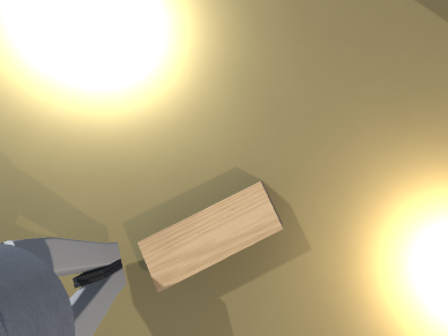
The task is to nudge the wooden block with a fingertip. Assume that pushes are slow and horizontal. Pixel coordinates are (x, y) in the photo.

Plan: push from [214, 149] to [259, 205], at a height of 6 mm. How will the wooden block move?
It slides, and turns clockwise by about 35° (seen from above).
